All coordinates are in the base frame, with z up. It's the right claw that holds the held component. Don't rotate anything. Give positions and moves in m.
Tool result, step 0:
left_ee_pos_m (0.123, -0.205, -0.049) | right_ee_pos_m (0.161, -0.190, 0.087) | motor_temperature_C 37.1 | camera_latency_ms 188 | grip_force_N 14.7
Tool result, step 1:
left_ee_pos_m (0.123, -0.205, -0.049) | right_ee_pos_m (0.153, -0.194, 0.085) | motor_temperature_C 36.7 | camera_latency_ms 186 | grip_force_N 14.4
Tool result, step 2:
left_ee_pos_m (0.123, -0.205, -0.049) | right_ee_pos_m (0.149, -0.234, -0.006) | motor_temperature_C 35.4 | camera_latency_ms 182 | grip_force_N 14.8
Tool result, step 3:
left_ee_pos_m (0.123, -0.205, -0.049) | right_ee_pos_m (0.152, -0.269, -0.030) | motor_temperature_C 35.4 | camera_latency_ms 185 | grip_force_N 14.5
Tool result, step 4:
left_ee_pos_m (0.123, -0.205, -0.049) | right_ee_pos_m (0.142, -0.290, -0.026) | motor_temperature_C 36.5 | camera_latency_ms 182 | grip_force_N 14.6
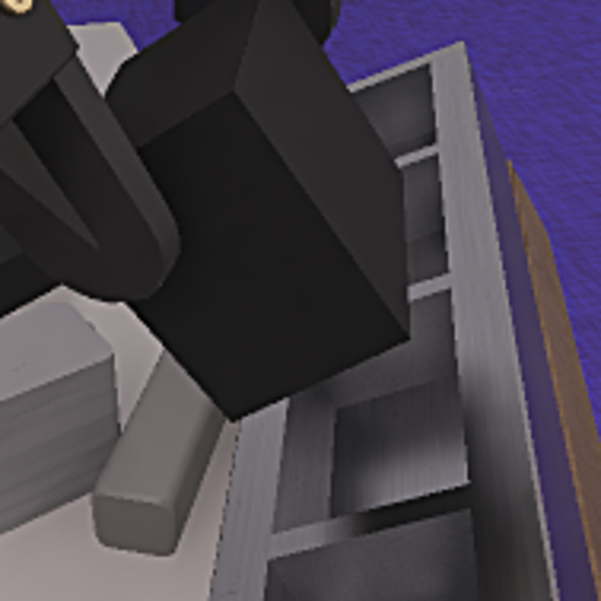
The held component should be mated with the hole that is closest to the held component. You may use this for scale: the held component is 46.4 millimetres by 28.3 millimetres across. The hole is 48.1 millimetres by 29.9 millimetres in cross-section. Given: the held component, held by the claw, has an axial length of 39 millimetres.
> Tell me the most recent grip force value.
14.6 N
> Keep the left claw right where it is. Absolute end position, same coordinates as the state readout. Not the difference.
(0.123, -0.205, -0.049)
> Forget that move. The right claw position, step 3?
(0.152, -0.269, -0.030)
